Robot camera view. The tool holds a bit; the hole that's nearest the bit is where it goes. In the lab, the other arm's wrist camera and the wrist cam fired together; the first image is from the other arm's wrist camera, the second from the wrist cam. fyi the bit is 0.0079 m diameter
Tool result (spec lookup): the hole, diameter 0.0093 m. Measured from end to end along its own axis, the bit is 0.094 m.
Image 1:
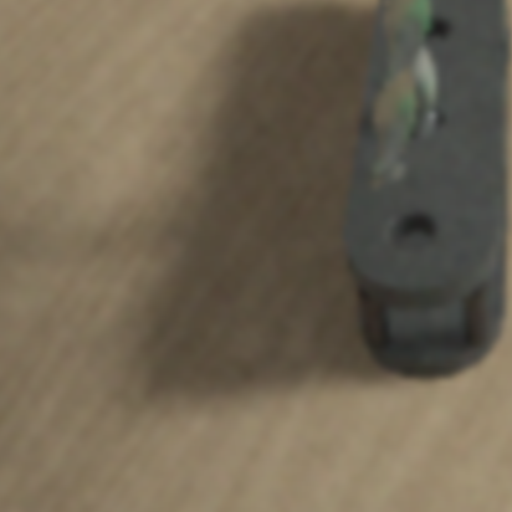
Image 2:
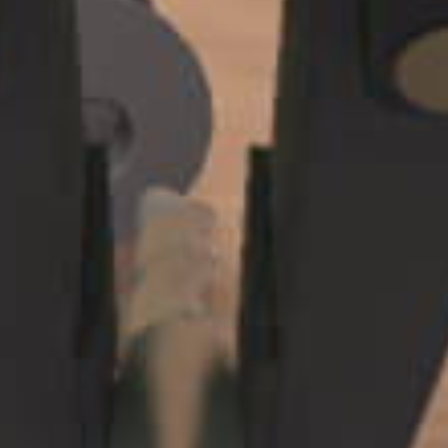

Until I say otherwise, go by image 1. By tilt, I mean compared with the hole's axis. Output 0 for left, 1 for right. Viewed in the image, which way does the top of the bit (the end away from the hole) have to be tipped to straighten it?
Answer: 0
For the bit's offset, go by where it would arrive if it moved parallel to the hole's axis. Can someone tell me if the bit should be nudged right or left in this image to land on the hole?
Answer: It should be nudged right.
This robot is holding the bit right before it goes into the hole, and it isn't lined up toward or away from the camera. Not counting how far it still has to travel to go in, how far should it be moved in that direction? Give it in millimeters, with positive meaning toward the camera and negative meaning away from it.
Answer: -3.4 mm
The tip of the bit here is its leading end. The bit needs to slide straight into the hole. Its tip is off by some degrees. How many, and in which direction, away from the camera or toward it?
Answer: 10.2 degrees, toward the camera.
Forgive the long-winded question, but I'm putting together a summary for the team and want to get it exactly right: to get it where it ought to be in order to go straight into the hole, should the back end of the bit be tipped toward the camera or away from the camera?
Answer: Toward
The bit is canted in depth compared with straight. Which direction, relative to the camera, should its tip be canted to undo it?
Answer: Away from the camera
